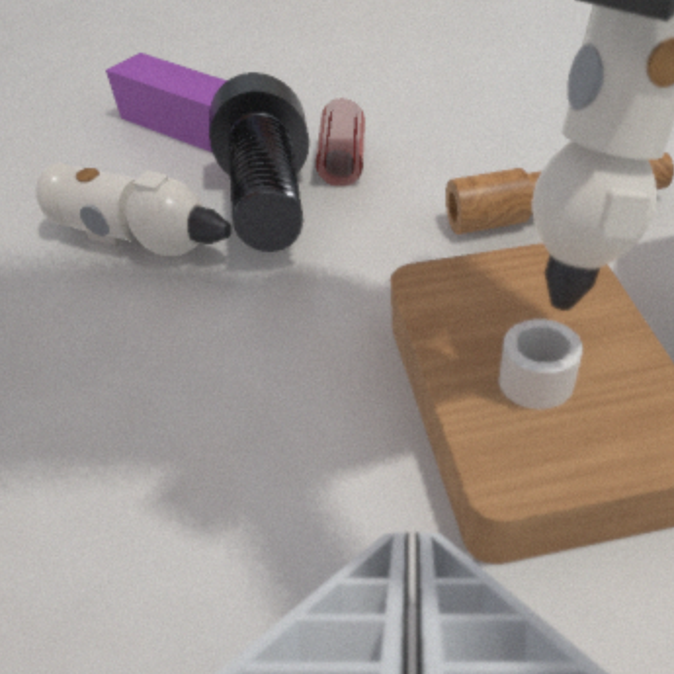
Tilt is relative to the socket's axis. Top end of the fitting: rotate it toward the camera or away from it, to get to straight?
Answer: Toward
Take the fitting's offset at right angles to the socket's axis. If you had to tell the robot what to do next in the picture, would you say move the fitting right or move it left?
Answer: I'd say move it left.
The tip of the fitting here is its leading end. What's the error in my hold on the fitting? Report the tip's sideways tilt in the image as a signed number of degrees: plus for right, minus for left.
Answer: -6°
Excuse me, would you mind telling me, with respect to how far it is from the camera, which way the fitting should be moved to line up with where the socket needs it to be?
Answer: Farther from the camera
